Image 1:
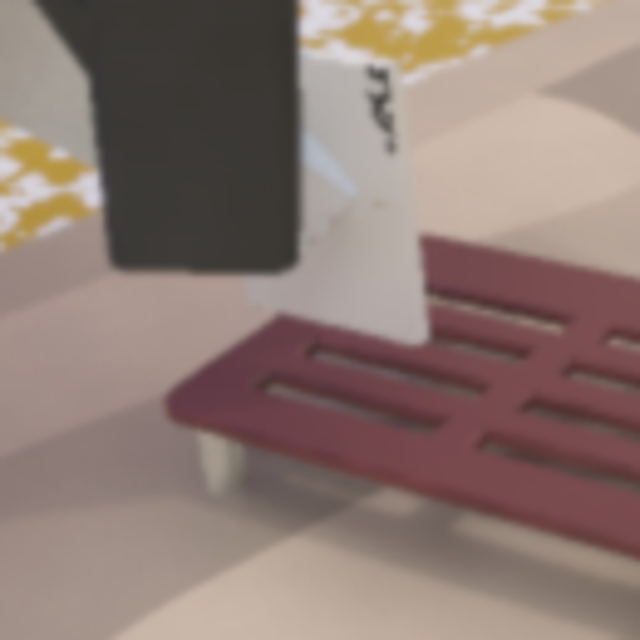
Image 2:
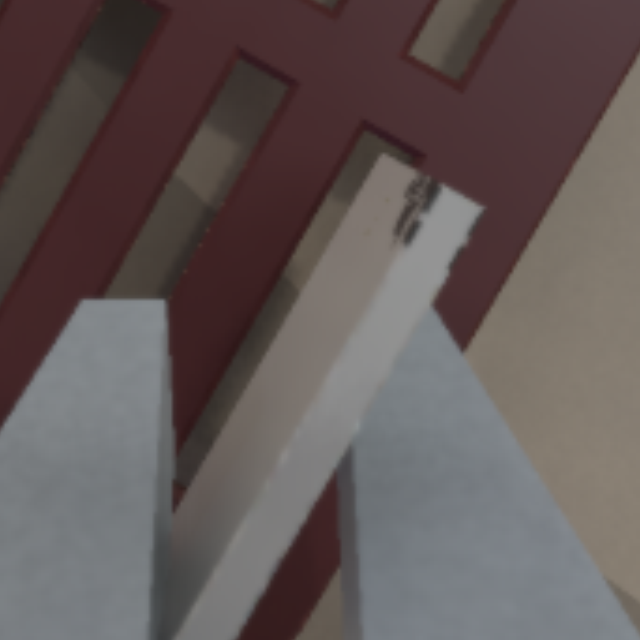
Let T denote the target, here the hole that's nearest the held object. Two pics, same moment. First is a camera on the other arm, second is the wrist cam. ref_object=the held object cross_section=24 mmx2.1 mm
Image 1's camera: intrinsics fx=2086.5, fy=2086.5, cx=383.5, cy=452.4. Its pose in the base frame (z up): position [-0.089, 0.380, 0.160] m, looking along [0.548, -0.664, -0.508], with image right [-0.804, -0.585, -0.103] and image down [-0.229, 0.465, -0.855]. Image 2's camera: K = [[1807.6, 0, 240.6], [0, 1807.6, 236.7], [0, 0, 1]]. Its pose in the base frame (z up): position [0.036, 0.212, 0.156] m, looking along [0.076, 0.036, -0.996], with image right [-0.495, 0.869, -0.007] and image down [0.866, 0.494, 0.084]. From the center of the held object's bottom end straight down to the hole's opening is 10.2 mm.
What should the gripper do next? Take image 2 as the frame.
It's lined up and straight, so slide it straight in.
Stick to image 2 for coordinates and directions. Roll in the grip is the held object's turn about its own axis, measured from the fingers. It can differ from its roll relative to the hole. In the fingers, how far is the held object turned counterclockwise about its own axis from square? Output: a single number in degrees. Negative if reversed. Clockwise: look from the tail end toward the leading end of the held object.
-29.7
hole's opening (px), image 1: (346, 400)
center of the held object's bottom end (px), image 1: (336, 321)
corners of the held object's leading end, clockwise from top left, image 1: (248, 305), (260, 297), (429, 339), (418, 347)
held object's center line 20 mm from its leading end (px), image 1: (315, 156)
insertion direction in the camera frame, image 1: [0.10, 0.86, 0.51]
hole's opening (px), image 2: (288, 321)
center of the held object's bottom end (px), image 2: (292, 344)
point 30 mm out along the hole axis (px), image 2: (301, 406)
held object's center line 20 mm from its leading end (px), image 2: (301, 407)
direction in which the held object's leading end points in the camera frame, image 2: [0.01, -0.08, 1.00]
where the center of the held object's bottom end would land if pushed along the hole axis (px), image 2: (288, 321)
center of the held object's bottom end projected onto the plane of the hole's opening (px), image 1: (346, 400)
